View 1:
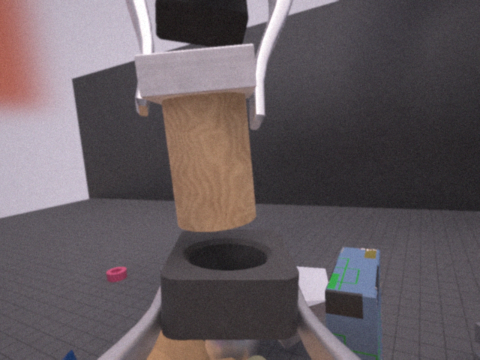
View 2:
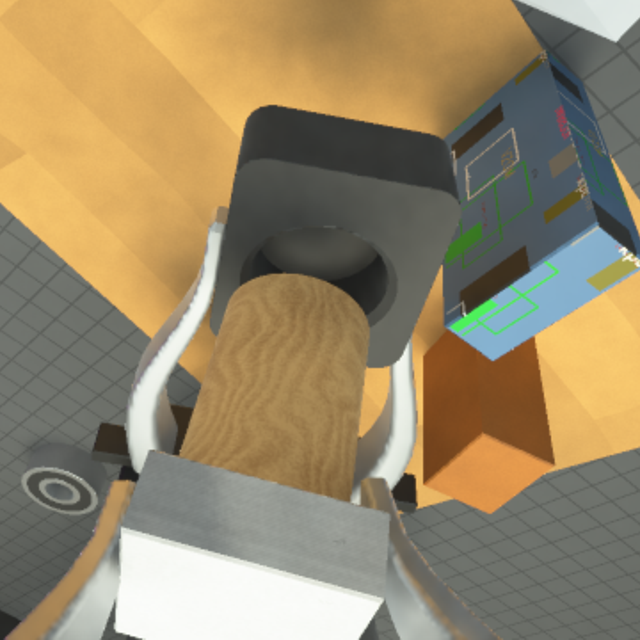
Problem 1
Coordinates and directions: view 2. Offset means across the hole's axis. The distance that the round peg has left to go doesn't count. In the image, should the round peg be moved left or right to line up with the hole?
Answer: Right
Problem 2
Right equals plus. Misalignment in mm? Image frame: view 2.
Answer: -4.2 mm
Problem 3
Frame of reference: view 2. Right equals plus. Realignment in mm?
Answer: 4.2 mm
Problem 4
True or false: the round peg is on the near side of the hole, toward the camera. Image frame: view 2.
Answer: True
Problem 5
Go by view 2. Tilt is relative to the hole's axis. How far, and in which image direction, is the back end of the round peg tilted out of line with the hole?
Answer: 6° to the left
